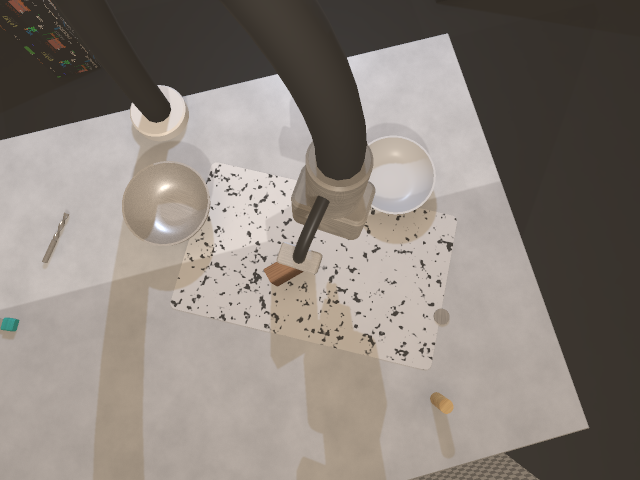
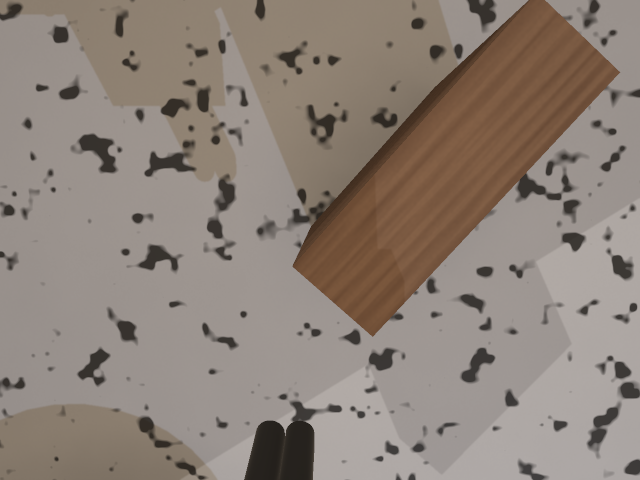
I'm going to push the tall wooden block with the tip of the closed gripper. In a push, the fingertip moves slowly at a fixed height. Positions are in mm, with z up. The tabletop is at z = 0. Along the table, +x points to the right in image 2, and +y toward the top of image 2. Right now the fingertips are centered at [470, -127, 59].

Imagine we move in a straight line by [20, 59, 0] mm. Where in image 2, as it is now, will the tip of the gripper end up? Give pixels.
[365, 206]

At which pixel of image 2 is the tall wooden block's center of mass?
[412, 175]

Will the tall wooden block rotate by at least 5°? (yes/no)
yes

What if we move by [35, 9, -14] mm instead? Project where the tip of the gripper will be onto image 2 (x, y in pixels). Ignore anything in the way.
[415, 381]

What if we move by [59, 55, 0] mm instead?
[526, 223]
